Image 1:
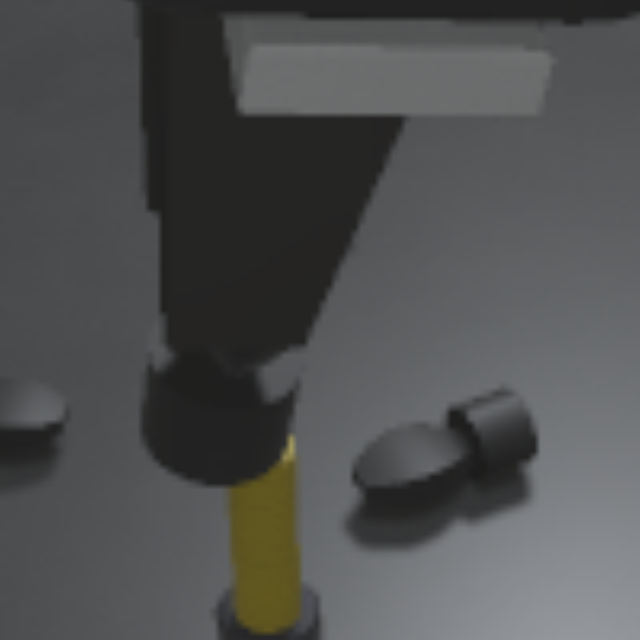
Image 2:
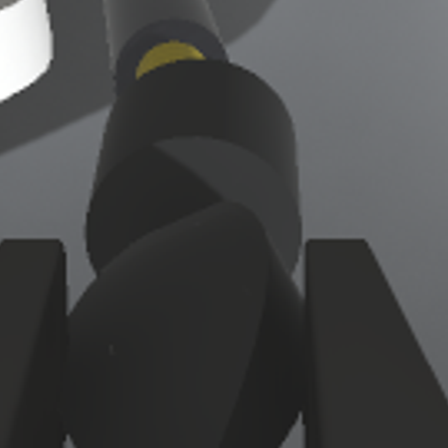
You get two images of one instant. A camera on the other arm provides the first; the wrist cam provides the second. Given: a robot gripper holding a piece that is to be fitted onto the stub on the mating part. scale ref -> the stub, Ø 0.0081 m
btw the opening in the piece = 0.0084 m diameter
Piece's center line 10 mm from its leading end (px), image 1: (223, 370)
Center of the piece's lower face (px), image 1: (214, 430)
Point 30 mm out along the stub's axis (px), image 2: (247, 380)
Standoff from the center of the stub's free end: 3.4 mm
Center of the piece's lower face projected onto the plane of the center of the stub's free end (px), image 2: (195, 129)
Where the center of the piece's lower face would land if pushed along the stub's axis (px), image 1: (215, 452)
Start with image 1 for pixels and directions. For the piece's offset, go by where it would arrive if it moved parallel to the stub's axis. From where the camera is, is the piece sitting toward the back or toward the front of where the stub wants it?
front
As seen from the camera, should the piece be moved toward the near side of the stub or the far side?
far
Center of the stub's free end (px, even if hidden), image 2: (198, 183)
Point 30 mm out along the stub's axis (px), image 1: (249, 232)
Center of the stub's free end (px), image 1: (259, 446)
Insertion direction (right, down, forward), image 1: [0.00, 0.78, 0.63]
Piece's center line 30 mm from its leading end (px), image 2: (182, 397)
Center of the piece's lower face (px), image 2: (199, 145)
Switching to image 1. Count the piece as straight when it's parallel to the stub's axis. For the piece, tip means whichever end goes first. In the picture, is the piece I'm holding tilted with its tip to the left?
Yes
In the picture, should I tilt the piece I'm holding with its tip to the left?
No
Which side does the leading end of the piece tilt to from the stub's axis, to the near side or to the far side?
Far side
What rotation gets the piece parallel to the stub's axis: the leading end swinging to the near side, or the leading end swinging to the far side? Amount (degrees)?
Near side, 8°
